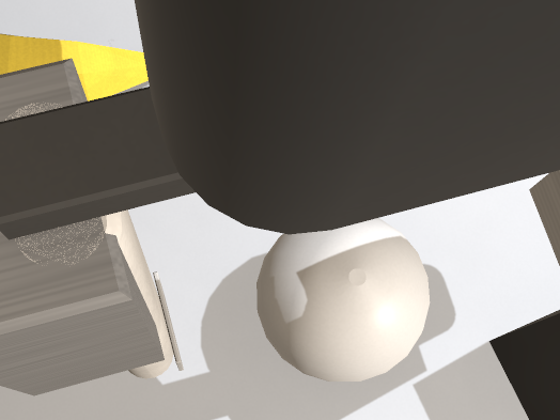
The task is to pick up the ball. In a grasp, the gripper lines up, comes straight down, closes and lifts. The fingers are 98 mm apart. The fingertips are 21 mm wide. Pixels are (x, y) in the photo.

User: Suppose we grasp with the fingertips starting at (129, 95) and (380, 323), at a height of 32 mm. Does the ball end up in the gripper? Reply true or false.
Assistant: false
